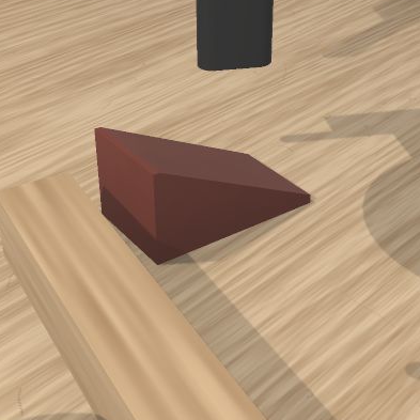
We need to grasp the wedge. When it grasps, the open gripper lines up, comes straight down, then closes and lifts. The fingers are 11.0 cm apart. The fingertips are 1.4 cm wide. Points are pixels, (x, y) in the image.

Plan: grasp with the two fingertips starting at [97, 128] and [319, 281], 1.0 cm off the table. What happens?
It's held firmly, and lifts cleanly.
